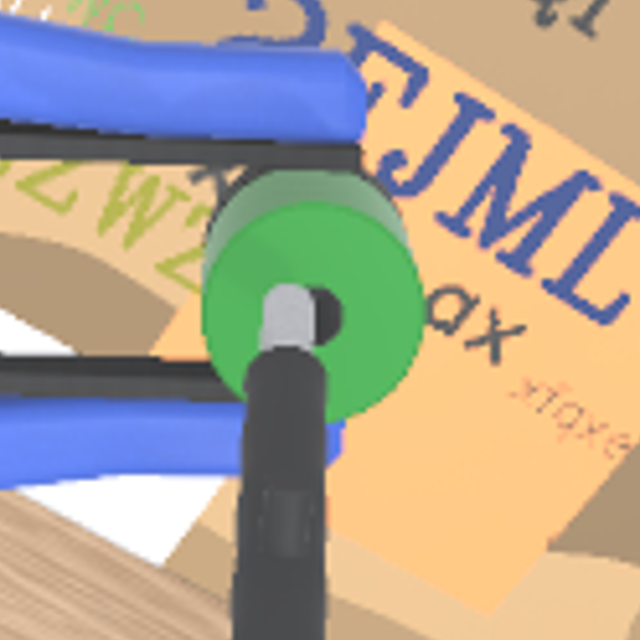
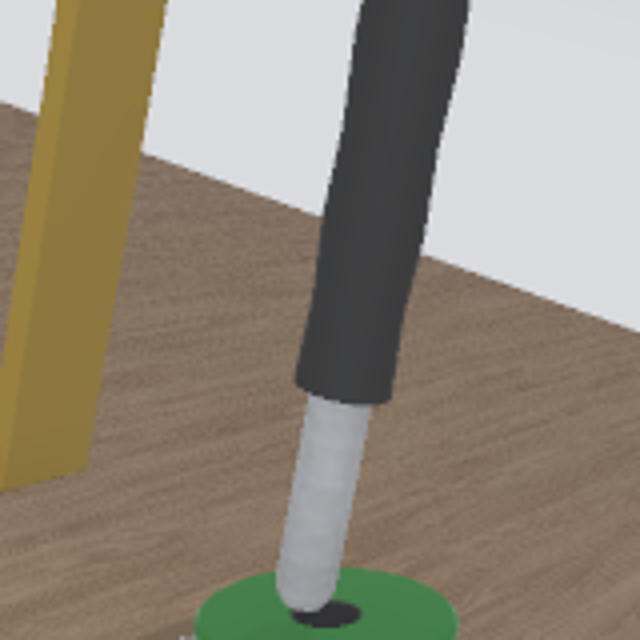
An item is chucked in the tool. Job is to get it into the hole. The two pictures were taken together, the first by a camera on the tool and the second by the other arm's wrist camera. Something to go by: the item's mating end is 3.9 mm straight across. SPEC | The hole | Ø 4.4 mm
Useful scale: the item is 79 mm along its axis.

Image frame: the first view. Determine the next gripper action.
Tilt the item's rear end 11° up in the image, pivoting on its tip. Move the item 2.0 mm right and 1.6 mm down in the image. Then push it straight in.
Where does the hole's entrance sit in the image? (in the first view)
x=313, y=316
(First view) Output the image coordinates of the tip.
x=288, y=300
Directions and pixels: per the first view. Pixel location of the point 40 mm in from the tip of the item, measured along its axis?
x=280, y=564
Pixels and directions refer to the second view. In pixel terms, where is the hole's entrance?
x=326, y=613
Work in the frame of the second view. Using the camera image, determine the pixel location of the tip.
x=301, y=601
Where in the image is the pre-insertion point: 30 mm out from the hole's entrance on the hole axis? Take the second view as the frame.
x=321, y=135
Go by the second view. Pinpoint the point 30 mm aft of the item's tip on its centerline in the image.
x=393, y=122
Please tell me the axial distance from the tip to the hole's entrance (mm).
1.7 mm
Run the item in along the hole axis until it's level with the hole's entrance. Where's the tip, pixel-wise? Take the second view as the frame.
x=302, y=626
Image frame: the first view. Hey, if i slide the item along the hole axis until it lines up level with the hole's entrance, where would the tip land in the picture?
x=288, y=295
